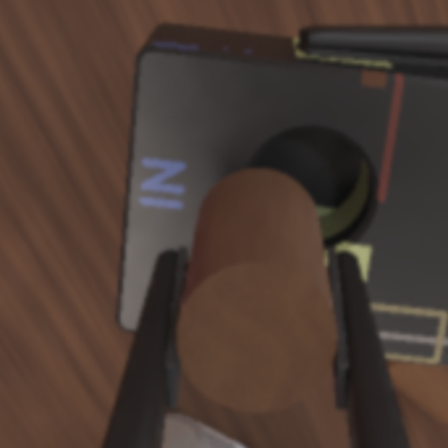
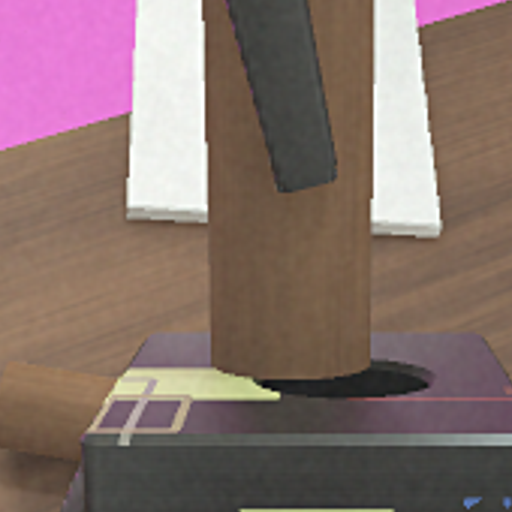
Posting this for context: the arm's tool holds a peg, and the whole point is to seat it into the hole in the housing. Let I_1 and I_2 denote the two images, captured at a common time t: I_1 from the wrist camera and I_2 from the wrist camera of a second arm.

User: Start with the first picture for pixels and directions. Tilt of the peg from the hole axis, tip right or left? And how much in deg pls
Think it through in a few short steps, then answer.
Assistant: Tip at [257, 228]
30 mm back along its center line: [257, 296]
If it were straight, that would be at [257, 296]
The difference has a component of 0.0 px right
At about 7.8 px/mm, that's 0.0 / 7.8 = 0.0 mm
Its rear end leans asin(0.0 / 30) = 0° that way
Answer: 0°

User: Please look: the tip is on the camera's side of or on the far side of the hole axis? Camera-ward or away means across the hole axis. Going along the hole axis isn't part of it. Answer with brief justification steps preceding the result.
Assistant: The first picture: tip at [257, 228], hole at [309, 194]
The second picture: tip at [290, 362], hole at [344, 377]
Let g be the gap along the axis, d the offset away from the first picture's camera, and s the offset to the right in the first picture
s ≈ -8.2 mm
In the first picture it looks 3.9 mm out along the axis: 0.26 g + 0.96 d + 0.09 s = 3.9
In the second picture it looks 1.7 mm out along the axis: 0.98 g - 0.05 d - 0.21 s = 1.7
Solving: g = 0.2 mm, d = 4.8 mm
Answer: far side

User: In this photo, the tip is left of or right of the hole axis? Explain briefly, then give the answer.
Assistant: Tip at [257, 228], hole at [309, 194]
Gap along the axis ≈ 0.1 mm
Pushed straight in, it lands at [257, 228]
Its miss has a component of 54.0 px left
Scale that way ≈ 6.58 px/mm
Offset = 54.0 / 6.58 = 8.2 mm
Answer: left
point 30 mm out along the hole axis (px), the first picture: [319, 256]
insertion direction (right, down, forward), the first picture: [0.00, -0.35, 0.94]
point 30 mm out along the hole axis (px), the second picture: [346, 98]
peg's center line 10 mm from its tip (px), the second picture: [290, 277]
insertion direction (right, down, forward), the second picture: [0.00, 0.95, 0.31]
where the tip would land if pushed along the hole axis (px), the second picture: [290, 363]
